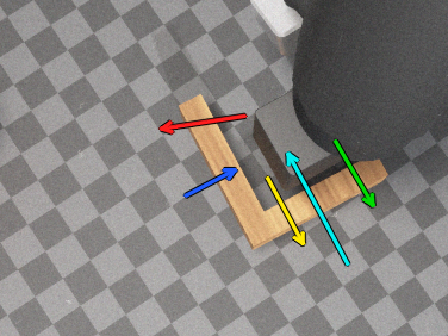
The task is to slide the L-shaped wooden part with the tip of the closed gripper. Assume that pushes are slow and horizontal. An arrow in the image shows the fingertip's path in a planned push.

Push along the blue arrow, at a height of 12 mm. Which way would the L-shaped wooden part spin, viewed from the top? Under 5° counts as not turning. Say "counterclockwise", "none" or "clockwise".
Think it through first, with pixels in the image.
The push goes from [186, 195] to [234, 170].
In the image, it goes mostly right.
The center of mass is at [269, 183].
The push's line passes above the center of mass.
Pushing right, above the center of mass, turns it clockwise.
Answer: clockwise
